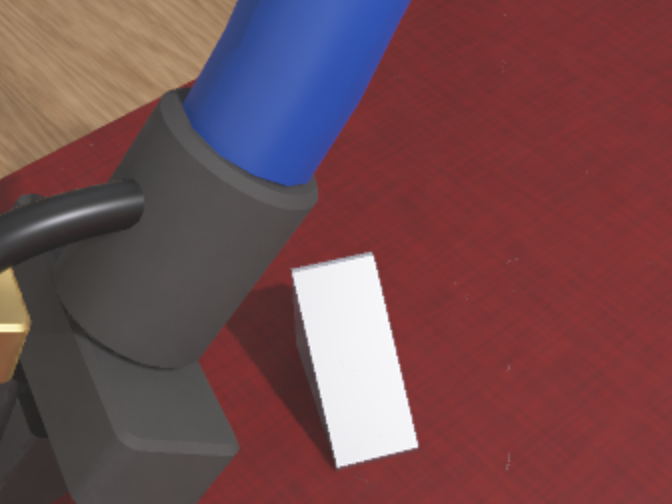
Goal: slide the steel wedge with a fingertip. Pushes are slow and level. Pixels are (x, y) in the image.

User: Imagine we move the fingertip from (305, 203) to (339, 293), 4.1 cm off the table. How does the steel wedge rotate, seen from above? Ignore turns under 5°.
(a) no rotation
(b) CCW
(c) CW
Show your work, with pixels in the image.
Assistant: In the image, it goes mostly down.
The center of mass is at (348, 353). Projected to the push's height, it's at (347, 315).
The push's line passes through the center of mass.
Pushing down, through the center of mass, slides it with almost no turn.
Answer: a
